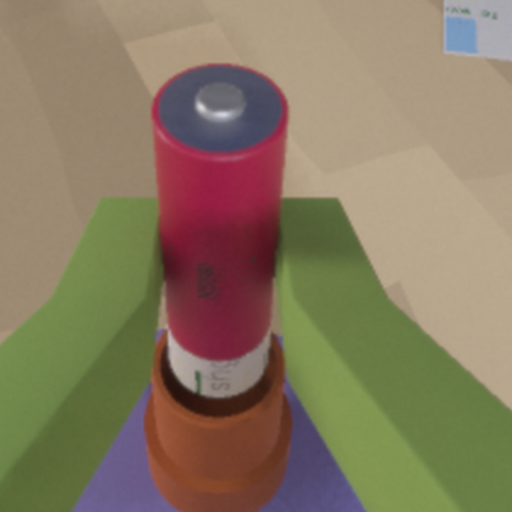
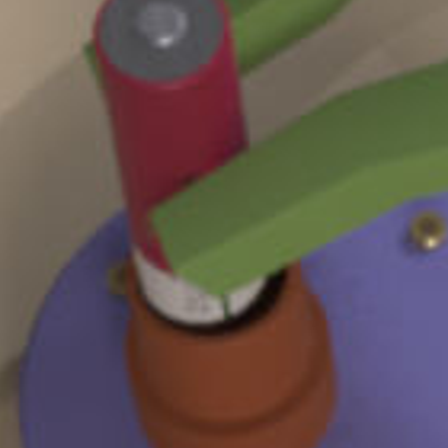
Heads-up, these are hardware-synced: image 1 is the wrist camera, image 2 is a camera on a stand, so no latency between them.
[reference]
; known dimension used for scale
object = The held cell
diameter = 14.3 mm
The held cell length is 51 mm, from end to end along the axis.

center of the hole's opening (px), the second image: (212, 270)
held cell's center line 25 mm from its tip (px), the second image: (182, 152)
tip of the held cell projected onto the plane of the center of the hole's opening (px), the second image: (203, 272)
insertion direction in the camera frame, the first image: [0.00, 0.69, 0.72]
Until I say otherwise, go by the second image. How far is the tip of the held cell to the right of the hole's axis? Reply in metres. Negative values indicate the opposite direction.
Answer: -0.001
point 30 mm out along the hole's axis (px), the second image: (186, 132)
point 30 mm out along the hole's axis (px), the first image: (218, 235)
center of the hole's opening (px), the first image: (218, 363)
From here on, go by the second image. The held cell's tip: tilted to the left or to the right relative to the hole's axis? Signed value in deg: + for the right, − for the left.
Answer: -1
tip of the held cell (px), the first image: (218, 352)
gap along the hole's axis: 0.001 m
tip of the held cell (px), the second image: (202, 267)
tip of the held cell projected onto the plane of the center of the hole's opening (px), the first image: (218, 356)
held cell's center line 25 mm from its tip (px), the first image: (219, 250)
